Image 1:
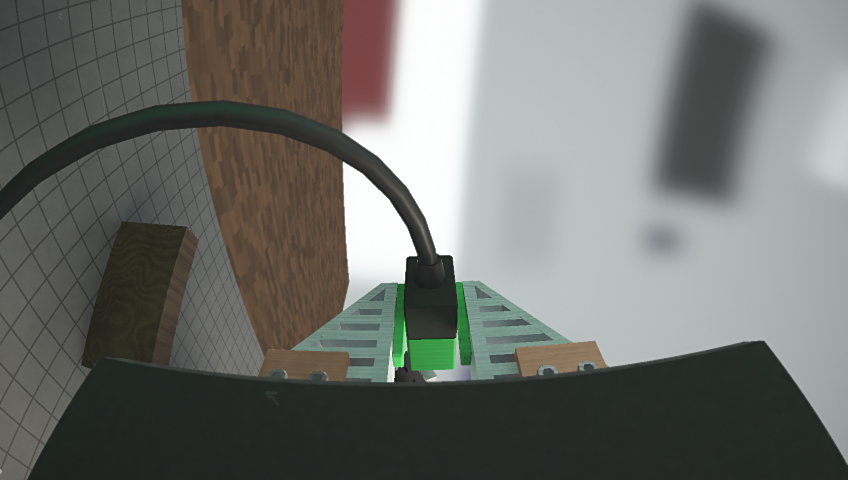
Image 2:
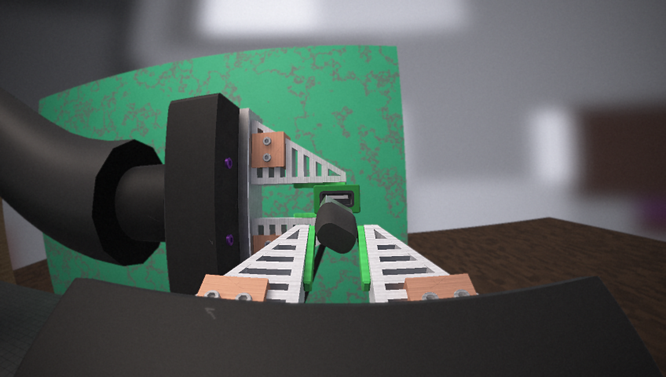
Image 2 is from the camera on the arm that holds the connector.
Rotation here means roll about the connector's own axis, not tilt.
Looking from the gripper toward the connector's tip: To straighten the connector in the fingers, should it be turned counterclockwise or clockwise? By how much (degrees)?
31° counterclockwise

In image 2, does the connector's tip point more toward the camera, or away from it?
away
